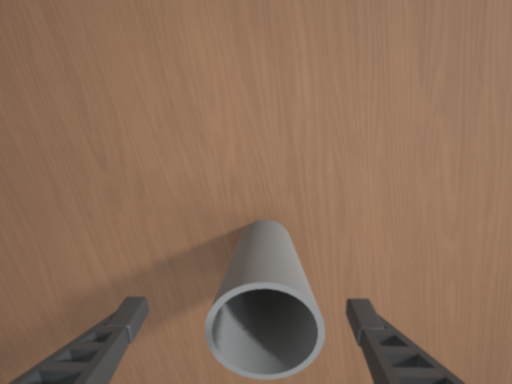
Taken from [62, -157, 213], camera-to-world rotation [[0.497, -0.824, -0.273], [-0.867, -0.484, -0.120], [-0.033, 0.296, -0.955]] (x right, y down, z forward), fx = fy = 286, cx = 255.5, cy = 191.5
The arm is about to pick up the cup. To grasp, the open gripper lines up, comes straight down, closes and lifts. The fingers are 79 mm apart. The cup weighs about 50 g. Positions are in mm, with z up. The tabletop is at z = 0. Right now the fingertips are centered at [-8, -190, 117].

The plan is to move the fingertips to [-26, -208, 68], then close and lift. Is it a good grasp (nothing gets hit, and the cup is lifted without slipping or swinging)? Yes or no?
Yes

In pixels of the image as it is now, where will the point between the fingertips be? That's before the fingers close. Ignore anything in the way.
[264, 284]

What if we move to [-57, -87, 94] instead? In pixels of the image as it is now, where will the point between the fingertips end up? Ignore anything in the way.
[14, 251]

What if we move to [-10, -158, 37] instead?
[211, 204]
